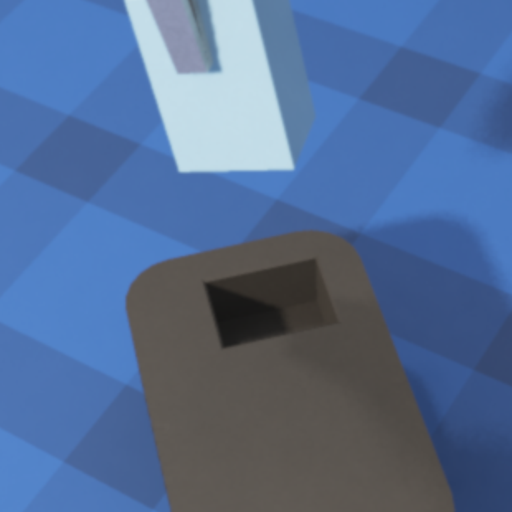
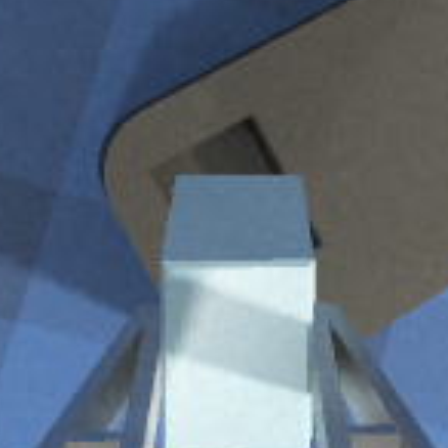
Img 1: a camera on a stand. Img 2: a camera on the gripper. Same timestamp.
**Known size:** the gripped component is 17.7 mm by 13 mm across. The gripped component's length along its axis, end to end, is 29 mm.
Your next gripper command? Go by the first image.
Tilt the gripped component's tail end 9 deg right and 11 deg to the near side, pivoting on its leading end. Roll it 28 deg counterclockwise, as seen from its tail end. Shift the gripped component 1 mm right and 4 mm to the near side. Then guide it straight in.

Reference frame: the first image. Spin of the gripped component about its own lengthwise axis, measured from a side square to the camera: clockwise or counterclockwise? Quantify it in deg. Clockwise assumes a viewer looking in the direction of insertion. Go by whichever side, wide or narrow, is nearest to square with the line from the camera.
Clockwise, 25 deg
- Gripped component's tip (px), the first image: (248, 146)
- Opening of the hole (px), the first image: (270, 300)
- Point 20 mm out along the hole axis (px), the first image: (264, 217)
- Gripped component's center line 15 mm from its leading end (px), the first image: (225, 59)
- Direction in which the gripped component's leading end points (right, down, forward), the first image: [0.24, 0.72, 0.65]
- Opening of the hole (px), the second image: (236, 207)
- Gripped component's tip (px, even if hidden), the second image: (238, 254)
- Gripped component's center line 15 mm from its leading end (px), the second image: (237, 303)
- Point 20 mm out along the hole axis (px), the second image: (258, 219)
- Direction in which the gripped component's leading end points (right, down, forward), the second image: [-0.14, -0.19, 0.97]
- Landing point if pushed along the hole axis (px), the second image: (208, 229)
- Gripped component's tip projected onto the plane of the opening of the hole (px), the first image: (260, 281)

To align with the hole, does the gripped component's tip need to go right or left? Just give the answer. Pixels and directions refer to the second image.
Right

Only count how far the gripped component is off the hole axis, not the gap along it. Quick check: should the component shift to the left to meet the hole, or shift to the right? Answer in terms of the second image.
It should shift to the right.
